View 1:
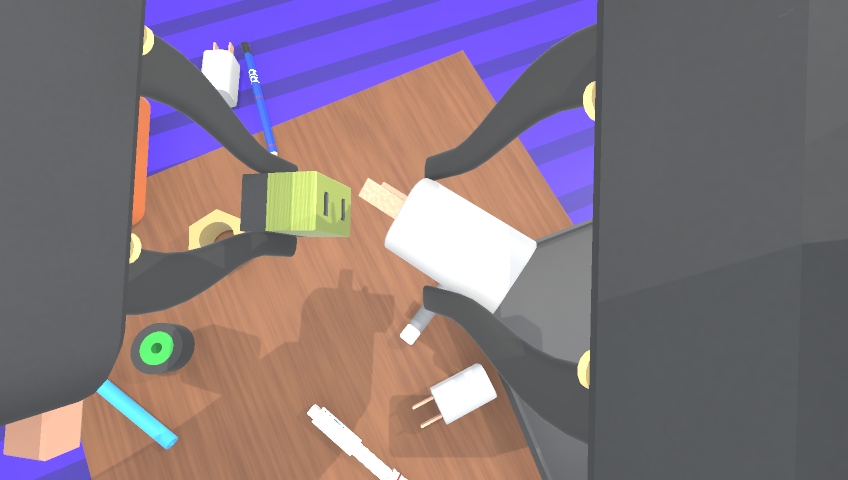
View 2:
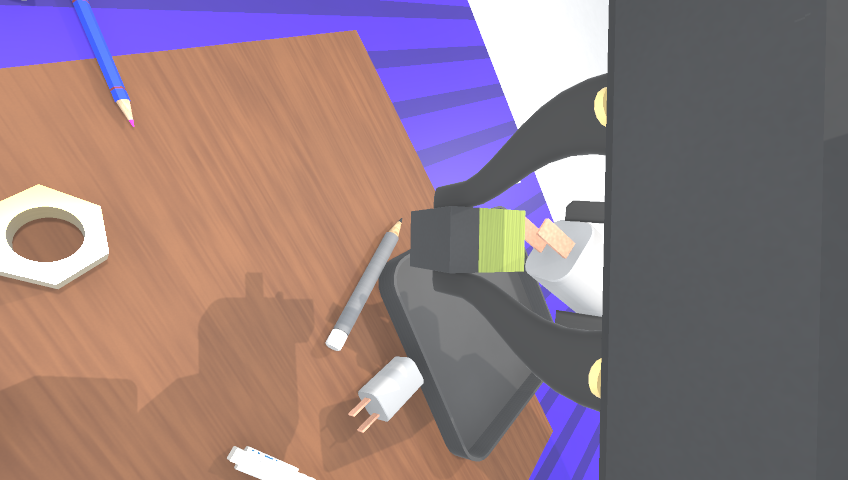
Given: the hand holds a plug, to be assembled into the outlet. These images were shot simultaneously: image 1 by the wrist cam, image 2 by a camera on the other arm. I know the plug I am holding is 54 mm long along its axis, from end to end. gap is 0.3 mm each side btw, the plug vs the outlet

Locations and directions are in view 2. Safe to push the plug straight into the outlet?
No. Tilt the plug's rear end 32° up in the image, pivoting on its tip. Roll it 8° clockwise, as seen from its rear end. Shift the plug 6 mm down in the image. Then guide it straight in.
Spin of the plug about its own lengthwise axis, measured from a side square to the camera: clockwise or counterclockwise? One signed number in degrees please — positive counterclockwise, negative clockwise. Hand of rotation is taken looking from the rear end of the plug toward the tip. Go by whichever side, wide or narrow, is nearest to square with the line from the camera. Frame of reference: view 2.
-20
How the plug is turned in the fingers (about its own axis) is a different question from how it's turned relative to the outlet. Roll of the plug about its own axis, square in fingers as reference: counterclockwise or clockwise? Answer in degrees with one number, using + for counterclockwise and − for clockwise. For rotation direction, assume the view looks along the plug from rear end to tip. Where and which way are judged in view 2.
3
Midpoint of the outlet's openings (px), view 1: (335, 206)
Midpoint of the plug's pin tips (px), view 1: (371, 188)
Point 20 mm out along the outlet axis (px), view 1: (392, 205)
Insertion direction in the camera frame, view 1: [-0.97, 0.00, 0.22]
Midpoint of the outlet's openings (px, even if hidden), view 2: (498, 240)
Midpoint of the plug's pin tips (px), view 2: (529, 223)
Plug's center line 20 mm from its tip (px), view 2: (563, 254)
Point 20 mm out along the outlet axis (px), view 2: (544, 241)
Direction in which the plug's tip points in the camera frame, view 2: [-0.74, -0.55, -0.39]
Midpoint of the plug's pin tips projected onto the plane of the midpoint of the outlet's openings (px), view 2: (499, 222)
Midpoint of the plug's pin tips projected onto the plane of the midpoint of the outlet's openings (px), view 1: (335, 189)
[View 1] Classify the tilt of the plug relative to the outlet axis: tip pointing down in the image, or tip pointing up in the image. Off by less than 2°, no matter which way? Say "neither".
Up
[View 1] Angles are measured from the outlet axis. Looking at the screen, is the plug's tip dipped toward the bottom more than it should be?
No
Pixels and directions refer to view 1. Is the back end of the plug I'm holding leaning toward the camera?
Yes.
